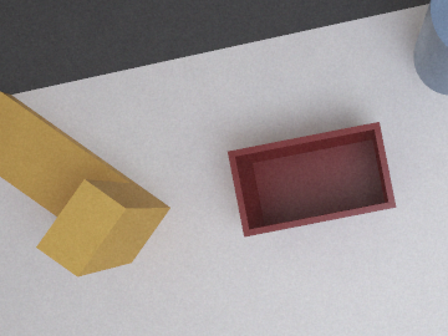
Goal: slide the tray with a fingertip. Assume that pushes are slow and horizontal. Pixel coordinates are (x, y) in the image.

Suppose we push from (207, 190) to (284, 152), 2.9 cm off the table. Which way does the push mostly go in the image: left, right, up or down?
right

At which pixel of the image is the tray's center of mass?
(316, 181)

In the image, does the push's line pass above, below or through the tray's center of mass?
Above it

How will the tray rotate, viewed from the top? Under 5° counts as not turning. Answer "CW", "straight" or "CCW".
CW
